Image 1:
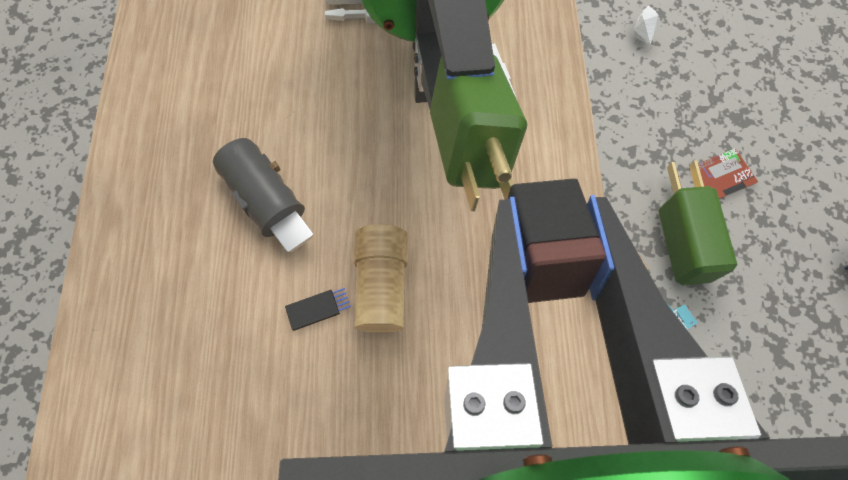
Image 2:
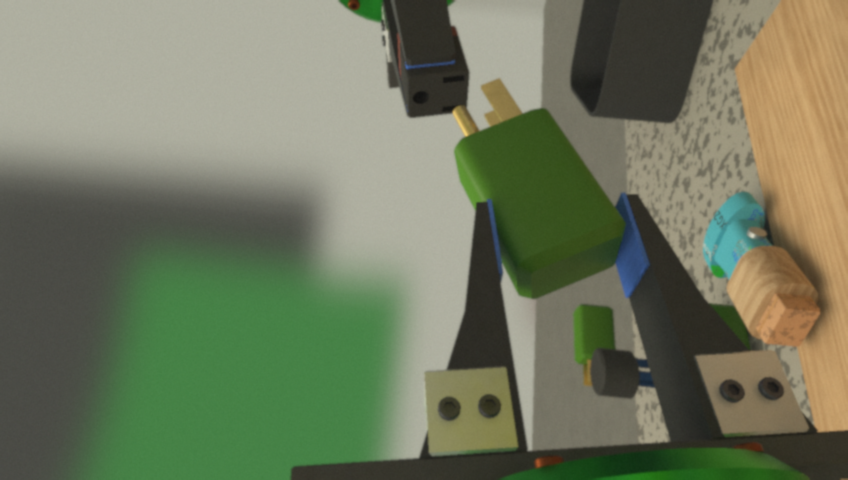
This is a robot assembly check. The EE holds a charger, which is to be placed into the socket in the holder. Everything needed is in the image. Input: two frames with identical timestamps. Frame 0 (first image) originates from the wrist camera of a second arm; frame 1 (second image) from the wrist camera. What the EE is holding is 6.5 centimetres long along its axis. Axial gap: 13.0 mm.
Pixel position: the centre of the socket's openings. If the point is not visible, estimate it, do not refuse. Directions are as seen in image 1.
(537, 204)
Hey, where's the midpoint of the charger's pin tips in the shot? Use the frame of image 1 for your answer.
(499, 192)
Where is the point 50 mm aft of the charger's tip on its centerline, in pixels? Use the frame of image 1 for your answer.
(469, 105)
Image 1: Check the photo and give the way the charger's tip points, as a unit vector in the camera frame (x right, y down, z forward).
[0.13, 0.70, -0.70]
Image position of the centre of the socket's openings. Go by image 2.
(438, 95)
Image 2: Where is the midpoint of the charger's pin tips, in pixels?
(476, 103)
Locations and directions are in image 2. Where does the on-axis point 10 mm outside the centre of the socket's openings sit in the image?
(443, 116)
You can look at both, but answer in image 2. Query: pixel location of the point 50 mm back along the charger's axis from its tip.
(548, 224)
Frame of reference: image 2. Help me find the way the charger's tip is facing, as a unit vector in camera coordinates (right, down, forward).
[-0.34, -0.78, 0.53]
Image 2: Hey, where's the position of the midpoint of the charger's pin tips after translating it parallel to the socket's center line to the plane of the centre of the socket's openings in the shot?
(468, 76)
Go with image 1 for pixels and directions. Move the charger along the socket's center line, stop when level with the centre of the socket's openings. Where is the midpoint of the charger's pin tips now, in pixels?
(508, 227)
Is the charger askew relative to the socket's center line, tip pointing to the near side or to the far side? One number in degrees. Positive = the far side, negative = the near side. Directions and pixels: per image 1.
-11
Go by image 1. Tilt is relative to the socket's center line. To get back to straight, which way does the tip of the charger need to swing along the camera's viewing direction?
Away from the camera
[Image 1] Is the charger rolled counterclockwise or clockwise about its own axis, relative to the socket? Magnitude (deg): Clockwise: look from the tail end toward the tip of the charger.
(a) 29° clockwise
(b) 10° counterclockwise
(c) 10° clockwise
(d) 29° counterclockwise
b
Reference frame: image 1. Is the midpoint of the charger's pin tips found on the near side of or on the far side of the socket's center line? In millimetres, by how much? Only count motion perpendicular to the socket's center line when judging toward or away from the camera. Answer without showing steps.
far side, 7.3 mm
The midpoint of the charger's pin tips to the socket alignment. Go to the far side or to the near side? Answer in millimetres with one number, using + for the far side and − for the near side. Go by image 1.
-7.3
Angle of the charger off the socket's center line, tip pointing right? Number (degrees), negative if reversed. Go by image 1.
3
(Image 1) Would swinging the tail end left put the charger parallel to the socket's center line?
no
